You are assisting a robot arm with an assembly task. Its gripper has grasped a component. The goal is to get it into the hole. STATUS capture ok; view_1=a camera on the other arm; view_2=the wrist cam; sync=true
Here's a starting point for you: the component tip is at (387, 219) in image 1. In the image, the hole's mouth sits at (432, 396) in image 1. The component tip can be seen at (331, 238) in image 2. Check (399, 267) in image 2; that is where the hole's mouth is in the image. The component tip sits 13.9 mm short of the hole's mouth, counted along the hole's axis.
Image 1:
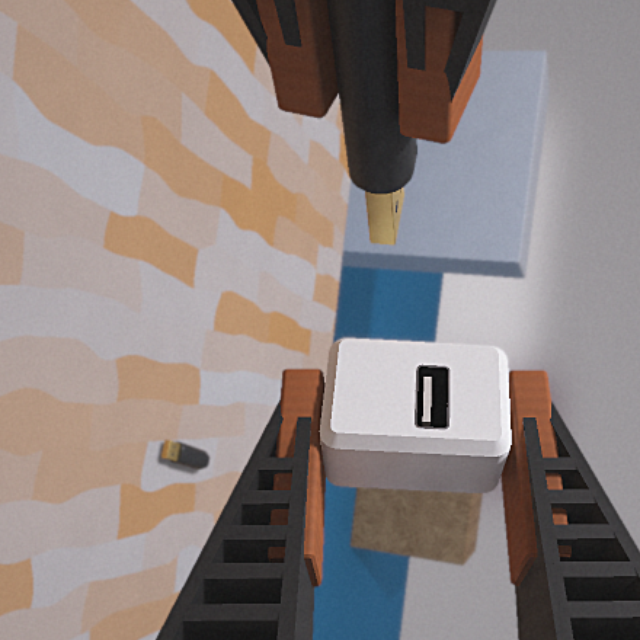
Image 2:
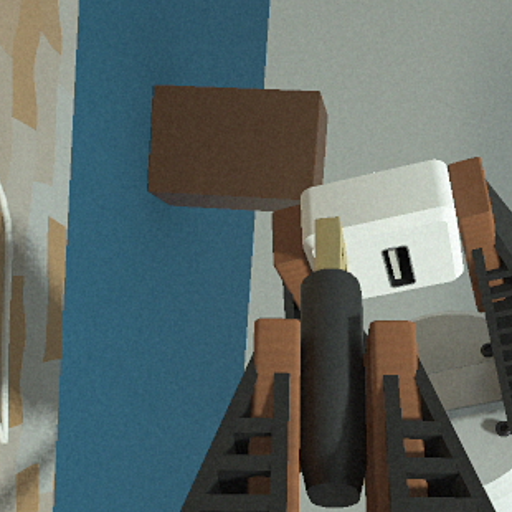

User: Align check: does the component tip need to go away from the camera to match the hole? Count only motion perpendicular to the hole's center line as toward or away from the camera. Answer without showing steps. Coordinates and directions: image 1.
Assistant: no

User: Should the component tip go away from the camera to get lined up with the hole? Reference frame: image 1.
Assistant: no

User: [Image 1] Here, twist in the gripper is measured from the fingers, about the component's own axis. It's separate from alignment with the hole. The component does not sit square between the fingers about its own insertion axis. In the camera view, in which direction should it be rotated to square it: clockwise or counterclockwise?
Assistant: Clockwise

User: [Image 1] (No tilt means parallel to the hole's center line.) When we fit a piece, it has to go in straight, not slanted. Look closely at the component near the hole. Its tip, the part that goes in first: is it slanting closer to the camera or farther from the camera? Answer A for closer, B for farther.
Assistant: B

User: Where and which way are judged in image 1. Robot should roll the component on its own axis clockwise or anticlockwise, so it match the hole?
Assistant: anticlockwise

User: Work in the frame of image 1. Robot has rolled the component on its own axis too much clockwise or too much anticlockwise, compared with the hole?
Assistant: clockwise

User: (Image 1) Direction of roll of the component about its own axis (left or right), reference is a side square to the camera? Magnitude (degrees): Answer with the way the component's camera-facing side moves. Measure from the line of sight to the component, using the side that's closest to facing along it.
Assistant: left, 11.2°
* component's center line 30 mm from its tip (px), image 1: (375, 56)
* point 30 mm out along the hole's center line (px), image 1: (448, 271)
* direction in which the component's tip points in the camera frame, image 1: [0.03, 0.45, 0.89]
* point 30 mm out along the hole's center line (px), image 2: (413, 380)
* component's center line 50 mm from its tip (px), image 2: (333, 491)
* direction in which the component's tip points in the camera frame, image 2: [0.01, -0.89, 0.45]
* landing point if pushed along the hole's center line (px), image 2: (327, 185)
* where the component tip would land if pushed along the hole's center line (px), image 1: (386, 276)

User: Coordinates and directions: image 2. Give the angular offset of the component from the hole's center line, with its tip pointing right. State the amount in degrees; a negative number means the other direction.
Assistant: 3.3
